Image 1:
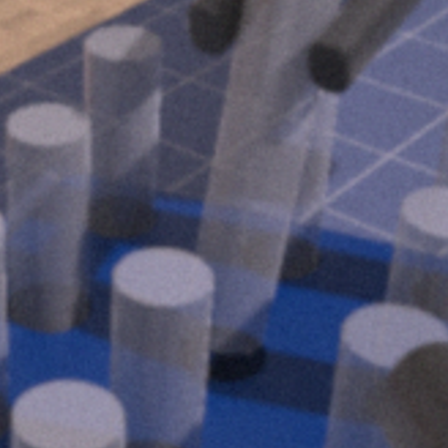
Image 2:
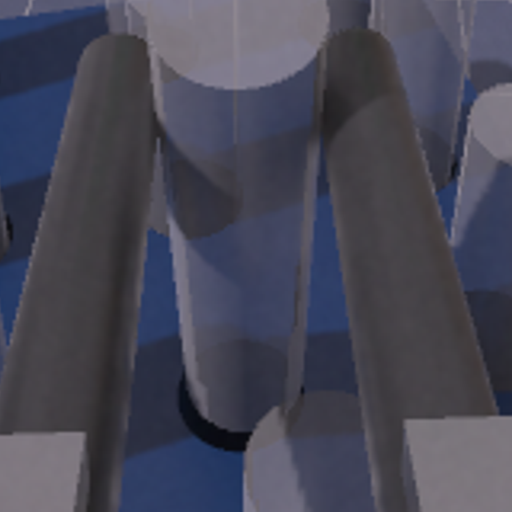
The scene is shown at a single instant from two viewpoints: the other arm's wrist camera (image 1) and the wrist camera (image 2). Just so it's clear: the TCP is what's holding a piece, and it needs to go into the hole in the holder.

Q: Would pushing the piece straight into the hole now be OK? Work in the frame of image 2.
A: Not yet. Swing the piece's top 12° away from the camera, pivoting on its bottom. Then guide it straight in.
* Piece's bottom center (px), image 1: [221, 336]
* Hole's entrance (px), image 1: [222, 353]
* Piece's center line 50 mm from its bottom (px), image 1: [272, 91]
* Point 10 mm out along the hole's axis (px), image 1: [225, 312]
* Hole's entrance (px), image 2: [240, 393]
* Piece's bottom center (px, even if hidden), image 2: [244, 376]
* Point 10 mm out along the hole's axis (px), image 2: [240, 348]
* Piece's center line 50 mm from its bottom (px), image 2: [240, 182]
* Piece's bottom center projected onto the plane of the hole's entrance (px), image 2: [244, 393]
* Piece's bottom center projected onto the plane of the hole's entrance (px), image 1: [219, 352]

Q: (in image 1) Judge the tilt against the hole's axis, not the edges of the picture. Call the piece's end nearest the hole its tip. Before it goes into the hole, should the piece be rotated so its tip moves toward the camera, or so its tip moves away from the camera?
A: It should be rotated so its tip moves away from the camera.

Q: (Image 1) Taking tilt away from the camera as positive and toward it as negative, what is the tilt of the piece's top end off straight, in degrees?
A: +10°
